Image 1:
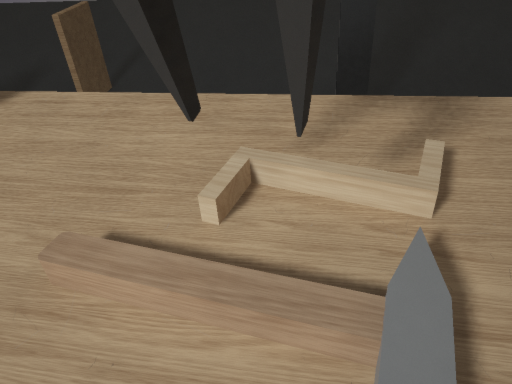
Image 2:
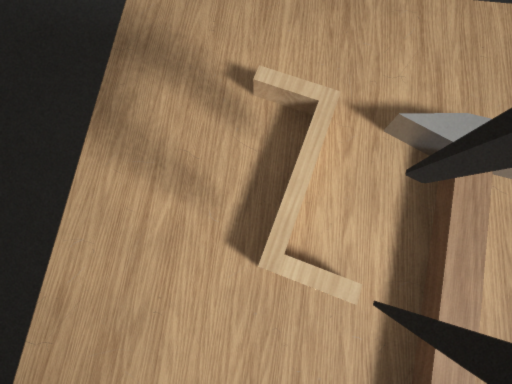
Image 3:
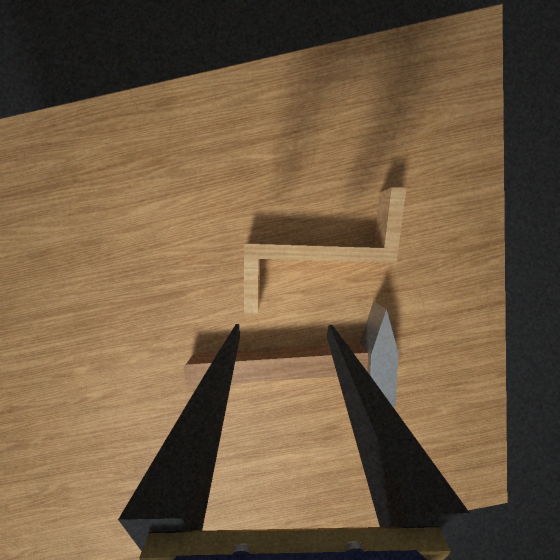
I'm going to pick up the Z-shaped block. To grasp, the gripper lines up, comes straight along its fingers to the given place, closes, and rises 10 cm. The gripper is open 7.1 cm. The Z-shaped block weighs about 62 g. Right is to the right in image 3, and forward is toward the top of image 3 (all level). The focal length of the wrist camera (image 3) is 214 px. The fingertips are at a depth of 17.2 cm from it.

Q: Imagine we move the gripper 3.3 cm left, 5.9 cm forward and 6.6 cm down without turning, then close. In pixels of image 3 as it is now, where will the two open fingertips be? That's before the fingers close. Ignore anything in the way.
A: [216, 251] and [283, 252]

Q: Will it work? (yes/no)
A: no
